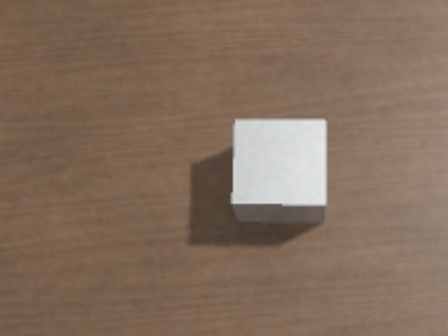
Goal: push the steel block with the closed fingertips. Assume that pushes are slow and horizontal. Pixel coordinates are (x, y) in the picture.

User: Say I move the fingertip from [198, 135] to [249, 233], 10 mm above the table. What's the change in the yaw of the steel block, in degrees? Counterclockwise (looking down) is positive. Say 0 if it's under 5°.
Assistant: 24
